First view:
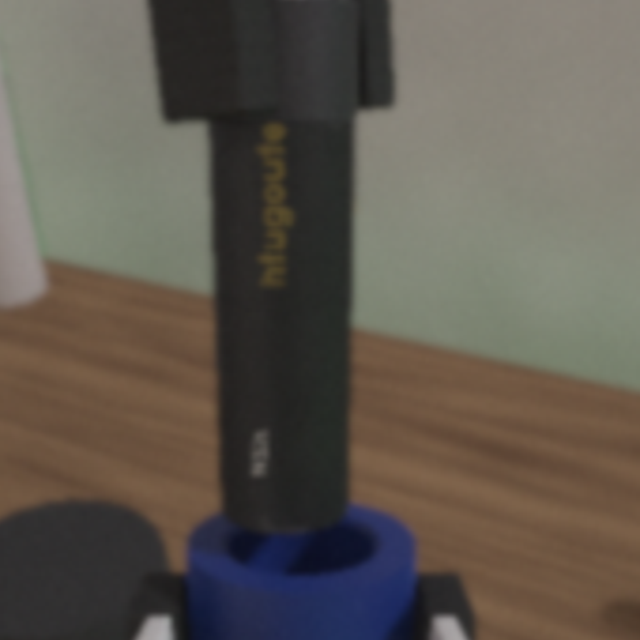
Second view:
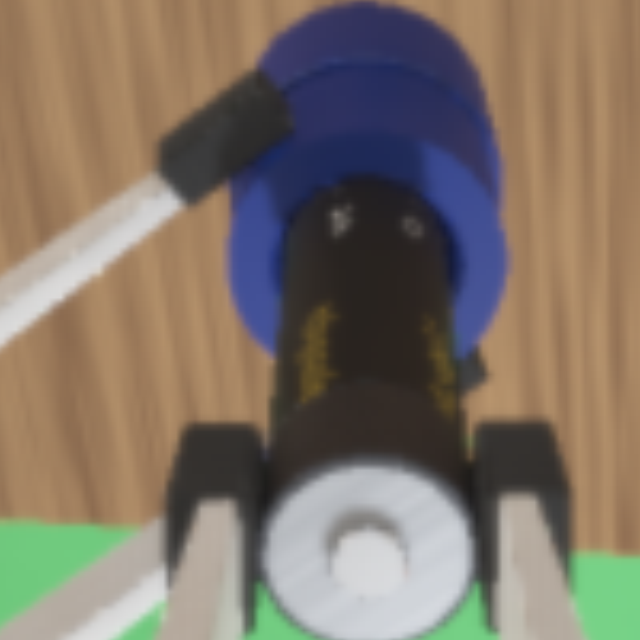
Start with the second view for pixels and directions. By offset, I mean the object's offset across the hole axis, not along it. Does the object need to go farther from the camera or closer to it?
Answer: Farther from the camera, by 2.7 mm.

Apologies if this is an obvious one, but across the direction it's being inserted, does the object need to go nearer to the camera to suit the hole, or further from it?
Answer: further

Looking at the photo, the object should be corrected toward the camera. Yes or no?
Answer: No
